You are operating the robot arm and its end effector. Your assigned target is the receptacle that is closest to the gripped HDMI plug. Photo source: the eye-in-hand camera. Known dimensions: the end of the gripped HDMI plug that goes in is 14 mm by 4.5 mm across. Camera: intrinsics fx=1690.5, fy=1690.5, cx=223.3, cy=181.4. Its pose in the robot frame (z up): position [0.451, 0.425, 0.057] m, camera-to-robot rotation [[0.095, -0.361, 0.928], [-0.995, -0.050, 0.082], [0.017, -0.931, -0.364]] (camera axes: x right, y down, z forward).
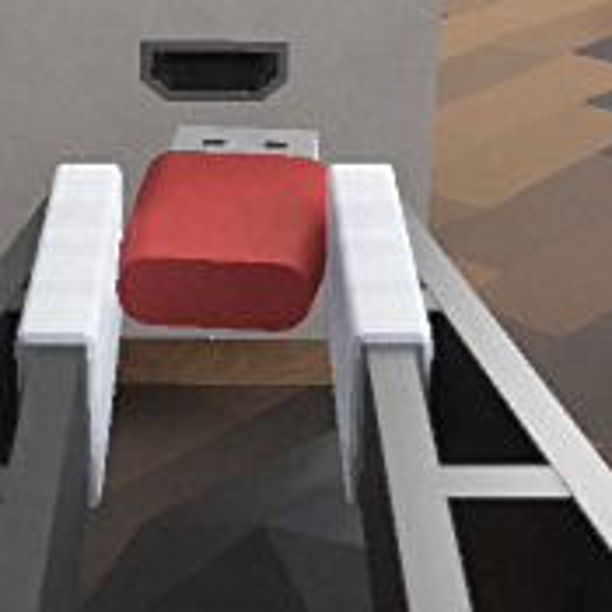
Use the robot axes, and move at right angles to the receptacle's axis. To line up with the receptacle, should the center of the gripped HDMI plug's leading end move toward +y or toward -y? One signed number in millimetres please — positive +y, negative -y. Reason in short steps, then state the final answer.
Move to the right ≈ -3.3 mm, along [0.11, -0.99, 0.07]
Move further from the camera ≈ -1.6 mm, along [0.01, -0.07, -1.00]
y: -3.3 × -0.99 + -1.6 × -0.07 = 3.4 mm
=> 3.4
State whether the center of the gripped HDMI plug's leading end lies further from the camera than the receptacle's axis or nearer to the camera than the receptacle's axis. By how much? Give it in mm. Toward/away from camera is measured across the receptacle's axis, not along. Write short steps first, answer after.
Tip at [249, 147], receptacle at [214, 71]
Gap along the axis ≈ 21.0 mm
Pushed straight in, it lands at [243, 83]
Its miss has a component of 13.4 px further from the camera
Scale that way ≈ 8.48 px/mm
Offset = 13.4 / 8.48 = 1.6 mm
=> 1.6 mm further
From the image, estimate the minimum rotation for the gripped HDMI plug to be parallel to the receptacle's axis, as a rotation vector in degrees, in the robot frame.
[0, 4, 7]
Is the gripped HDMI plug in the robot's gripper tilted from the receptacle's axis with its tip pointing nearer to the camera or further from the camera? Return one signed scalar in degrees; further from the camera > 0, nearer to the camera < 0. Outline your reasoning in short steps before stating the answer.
Tip at [249, 147]
30 mm back along its center line: [214, 288]
If it were straight, that would be at [258, 270]
The difference has a component of 17.0 px further from the camera
At about 10.73 px/mm, that's 17.0 / 10.73 = 1.6 mm
Its back end leans asin(1.6 / 30) = 3° that way, so its tip points nearer to the camera
=> -3
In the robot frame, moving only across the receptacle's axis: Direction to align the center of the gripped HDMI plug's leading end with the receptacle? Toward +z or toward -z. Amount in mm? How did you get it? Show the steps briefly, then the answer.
Move to the right ≈ -3.3 mm, along [0.11, -0.99, 0.07]
Move further from the camera ≈ -1.6 mm, along [0.01, -0.07, -1.00]
z: -3.3 × 0.07 + -1.6 × -1.0 = 1.4 mm
=> 1.4 mm +z
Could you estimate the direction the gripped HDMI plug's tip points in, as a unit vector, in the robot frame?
[1.00, -0.02, 0.06]
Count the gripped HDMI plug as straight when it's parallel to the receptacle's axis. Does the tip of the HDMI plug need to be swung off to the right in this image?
No.
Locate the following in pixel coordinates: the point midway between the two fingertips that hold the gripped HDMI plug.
[223, 238]
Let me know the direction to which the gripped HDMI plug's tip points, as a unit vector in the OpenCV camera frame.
[0.11, -0.42, 0.90]
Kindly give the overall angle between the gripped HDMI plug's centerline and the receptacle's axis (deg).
8
